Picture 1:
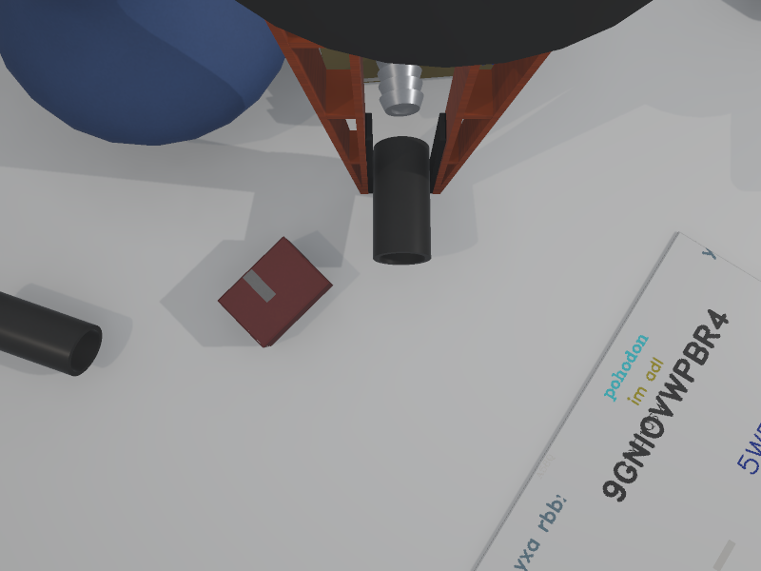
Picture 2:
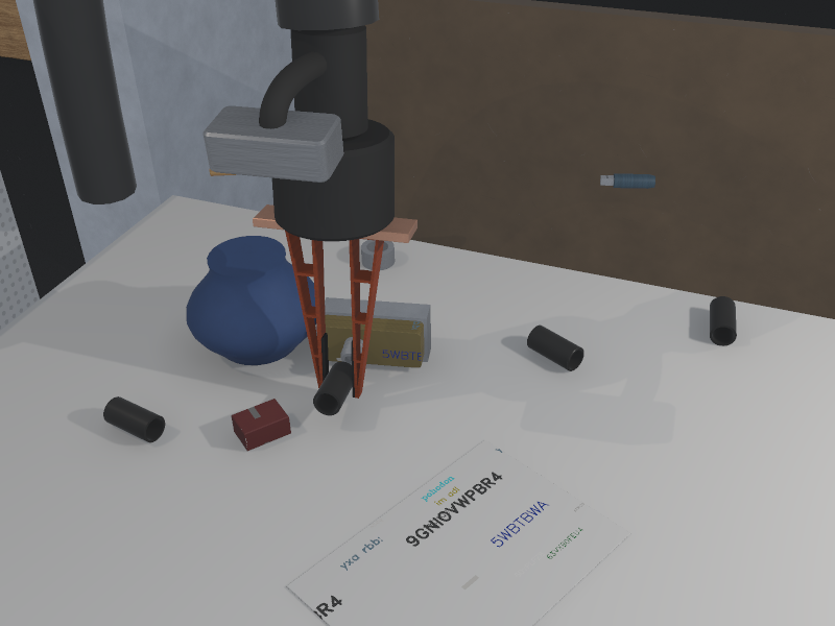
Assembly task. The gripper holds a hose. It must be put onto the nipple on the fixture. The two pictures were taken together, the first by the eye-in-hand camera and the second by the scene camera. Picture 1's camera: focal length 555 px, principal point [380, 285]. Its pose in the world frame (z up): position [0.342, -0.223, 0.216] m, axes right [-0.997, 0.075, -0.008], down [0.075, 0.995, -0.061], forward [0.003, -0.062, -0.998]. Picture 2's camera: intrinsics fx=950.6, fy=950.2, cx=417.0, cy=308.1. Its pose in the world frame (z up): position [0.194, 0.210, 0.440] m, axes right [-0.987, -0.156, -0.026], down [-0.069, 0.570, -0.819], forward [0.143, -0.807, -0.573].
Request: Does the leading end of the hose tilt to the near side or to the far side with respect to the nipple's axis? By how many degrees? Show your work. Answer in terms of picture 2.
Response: If it were straight, the hose would be seen about 41° from end-on
It's seen about 36° from end-on
Its tail end leans 41 - 36 = 5° to the near side, so its leading end points to the far side
=> 5° to the far side

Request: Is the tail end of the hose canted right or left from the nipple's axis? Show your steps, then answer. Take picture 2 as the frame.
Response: Leading end at [344, 373]
30 mm back along its center line: [330, 396]
If it were straight, that would be at [334, 401]
The difference has a component of 5.0 px left
At about 1.53 px/mm, that's 5.0 / 1.53 = 3.3 mm
Its tail end leans asin(3.3 / 30) = 6° that way, so its leading end points right
=> left

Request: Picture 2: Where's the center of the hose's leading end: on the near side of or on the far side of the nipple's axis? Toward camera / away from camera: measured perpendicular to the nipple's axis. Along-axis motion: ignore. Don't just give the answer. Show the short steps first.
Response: Picture 2: leading end at [344, 373], nipple at [349, 360]
Picture 1: leading end at [401, 148], nipple at [402, 110]
Let g be the gap along the axis, d the offset away from picture 2's camera, and s the offset to the right in picture 2
s ≈ -0.7 mm
In picture 2 it looks 9.5 mm out along the axis: 0.65 g + 0.76 d = 9.5
In picture 1 it looks 12.0 mm out along the axis: 0.93 g + 0.33 d + 0.13 s = 12.0
Solving: g = 12.3 mm, d = 2.0 mm
=> far side
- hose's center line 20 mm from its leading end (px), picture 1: [401, 205]
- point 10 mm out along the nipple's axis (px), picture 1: [404, 139]
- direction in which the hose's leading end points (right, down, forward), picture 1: [0.00, -0.98, 0.18]
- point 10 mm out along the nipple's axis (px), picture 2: [346, 369]
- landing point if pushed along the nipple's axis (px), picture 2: [348, 362]
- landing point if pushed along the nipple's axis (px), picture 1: [398, 112]
